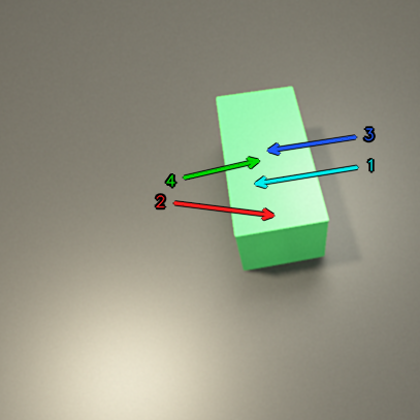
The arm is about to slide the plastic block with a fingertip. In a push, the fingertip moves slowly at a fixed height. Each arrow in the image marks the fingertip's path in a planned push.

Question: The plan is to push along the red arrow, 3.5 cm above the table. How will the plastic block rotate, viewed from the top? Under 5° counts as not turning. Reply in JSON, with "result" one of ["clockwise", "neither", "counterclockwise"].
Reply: {"result": "counterclockwise"}
